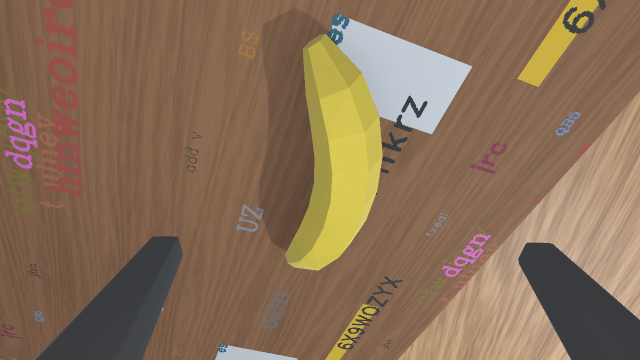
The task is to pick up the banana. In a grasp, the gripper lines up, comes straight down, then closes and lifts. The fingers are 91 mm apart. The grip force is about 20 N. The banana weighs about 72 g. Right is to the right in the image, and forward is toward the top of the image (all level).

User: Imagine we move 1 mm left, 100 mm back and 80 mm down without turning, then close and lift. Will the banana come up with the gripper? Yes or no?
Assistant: No

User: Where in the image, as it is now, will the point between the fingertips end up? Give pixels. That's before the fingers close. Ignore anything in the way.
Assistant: (332, 269)
